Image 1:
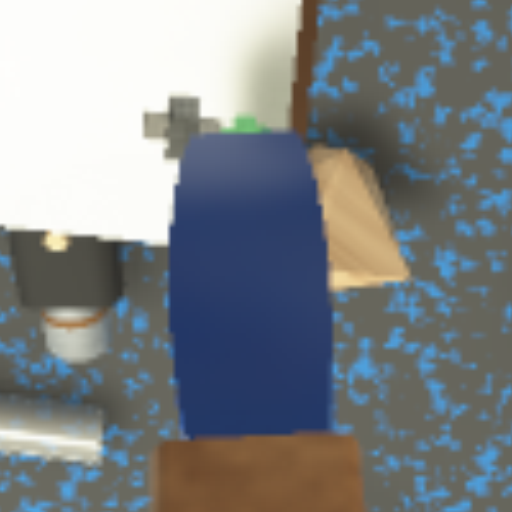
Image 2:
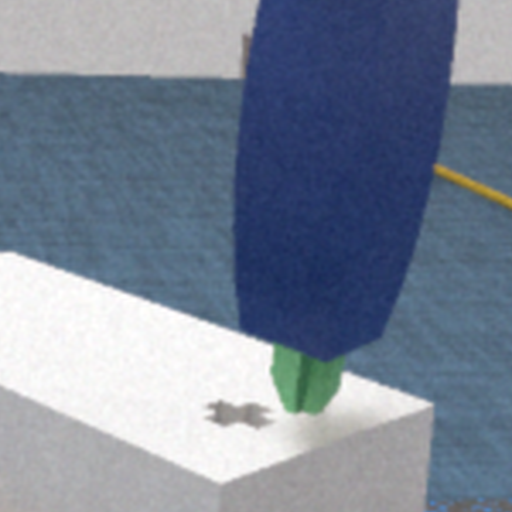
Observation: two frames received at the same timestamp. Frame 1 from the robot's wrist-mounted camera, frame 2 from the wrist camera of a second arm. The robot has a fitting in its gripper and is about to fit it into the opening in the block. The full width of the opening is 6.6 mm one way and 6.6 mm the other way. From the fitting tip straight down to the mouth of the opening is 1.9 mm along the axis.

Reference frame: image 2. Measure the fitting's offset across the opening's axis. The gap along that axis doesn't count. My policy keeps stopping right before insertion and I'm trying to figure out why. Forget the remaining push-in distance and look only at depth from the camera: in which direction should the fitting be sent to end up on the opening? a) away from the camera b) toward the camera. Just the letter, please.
a
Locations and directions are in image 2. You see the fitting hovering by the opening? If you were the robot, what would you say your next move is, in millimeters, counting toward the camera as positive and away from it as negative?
-2.1 mm
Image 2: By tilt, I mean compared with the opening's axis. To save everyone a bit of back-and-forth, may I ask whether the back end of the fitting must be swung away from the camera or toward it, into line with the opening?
Away
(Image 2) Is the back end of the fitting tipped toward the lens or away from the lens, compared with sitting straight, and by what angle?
Toward the lens, 3°
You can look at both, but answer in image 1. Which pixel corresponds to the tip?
(245, 132)
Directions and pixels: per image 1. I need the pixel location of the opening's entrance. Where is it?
(182, 129)
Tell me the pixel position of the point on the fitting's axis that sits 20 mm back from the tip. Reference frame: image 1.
(251, 280)
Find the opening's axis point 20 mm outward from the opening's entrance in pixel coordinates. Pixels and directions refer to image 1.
(162, 274)
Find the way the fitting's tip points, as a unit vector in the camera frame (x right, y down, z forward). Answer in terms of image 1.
[-0.08, -0.74, 0.67]
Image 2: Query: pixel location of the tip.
(300, 407)
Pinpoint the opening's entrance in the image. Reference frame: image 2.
(239, 414)
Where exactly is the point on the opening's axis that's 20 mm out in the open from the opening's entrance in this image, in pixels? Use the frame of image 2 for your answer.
(254, 187)
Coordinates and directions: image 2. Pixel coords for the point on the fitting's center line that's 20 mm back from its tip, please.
(333, 180)
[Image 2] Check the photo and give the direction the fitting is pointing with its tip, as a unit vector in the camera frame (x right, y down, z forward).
[-0.11, 0.96, 0.24]
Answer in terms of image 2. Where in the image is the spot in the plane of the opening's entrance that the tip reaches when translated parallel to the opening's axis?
(299, 428)
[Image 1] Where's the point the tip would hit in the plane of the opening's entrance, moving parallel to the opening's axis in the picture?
(246, 119)
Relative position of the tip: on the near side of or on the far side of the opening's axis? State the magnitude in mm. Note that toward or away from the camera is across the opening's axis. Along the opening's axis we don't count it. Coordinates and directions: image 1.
near side, 1.9 mm
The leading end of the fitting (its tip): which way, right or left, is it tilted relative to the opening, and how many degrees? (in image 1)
Left, 5°
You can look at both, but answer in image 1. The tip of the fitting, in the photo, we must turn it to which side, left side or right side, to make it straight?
right
